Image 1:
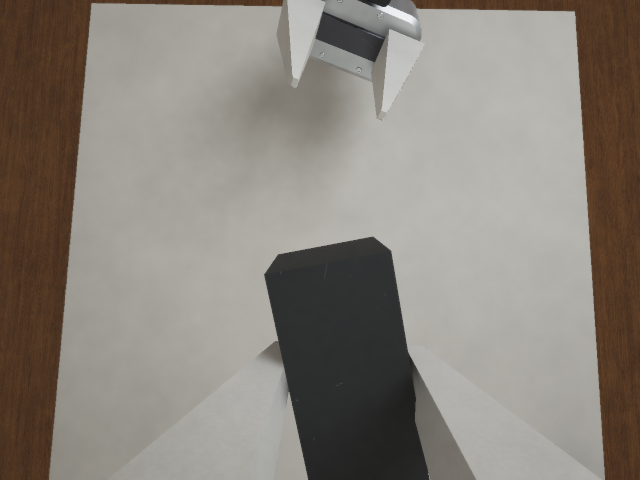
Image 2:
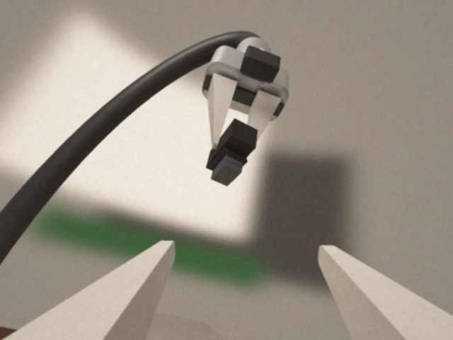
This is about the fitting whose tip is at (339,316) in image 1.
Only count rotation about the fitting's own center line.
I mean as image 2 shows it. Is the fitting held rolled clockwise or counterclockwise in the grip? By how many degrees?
11° clockwise
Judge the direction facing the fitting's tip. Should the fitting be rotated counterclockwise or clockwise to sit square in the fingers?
Counterclockwise
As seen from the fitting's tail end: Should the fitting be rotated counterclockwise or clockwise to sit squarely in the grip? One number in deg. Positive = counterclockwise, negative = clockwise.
-11
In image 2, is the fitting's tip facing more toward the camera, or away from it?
Toward
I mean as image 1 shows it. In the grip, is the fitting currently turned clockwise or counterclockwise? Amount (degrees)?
11° counterclockwise
